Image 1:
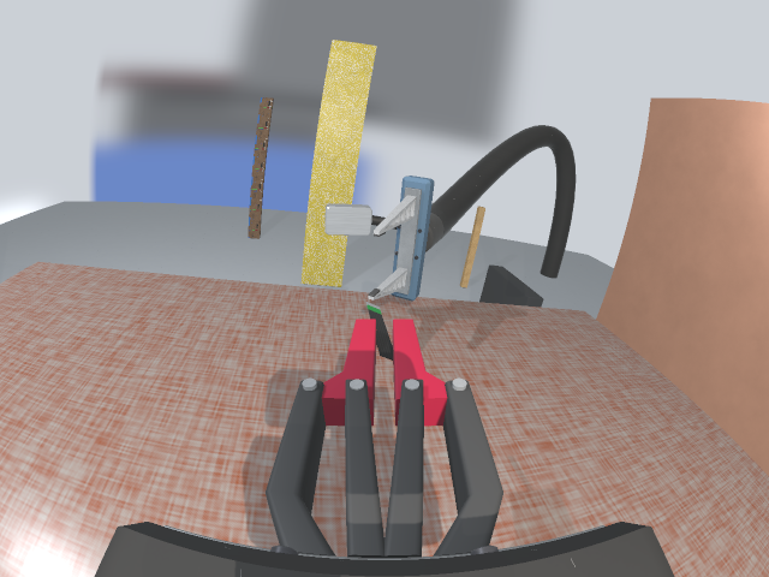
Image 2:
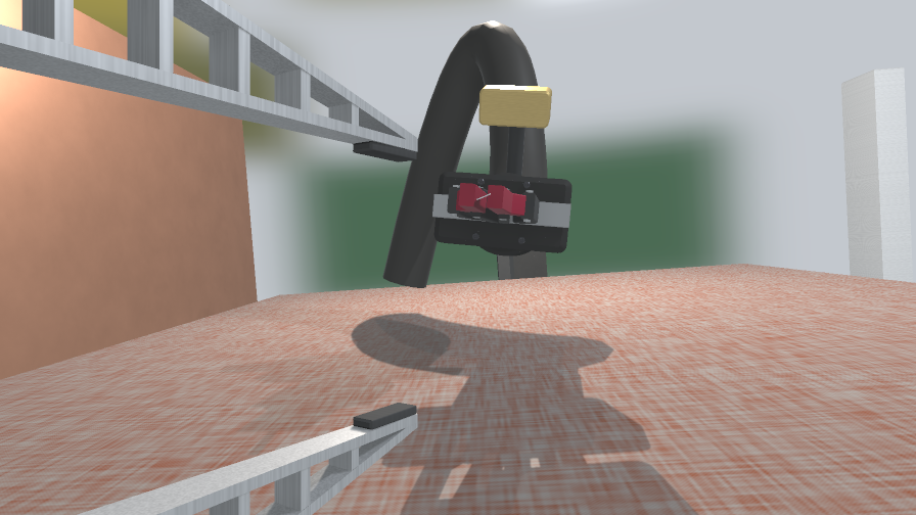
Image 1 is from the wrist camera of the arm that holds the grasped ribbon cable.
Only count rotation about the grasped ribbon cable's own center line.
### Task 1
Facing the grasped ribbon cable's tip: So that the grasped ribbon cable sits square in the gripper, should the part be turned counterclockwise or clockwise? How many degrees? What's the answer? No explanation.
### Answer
27 degrees clockwise

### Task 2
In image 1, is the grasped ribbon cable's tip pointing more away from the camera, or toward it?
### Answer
Away

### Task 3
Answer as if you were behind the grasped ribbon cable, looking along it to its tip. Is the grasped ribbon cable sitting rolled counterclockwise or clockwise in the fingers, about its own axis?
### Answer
Clockwise

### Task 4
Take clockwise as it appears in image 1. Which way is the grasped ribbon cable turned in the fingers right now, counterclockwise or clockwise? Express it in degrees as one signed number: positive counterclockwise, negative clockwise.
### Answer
-27
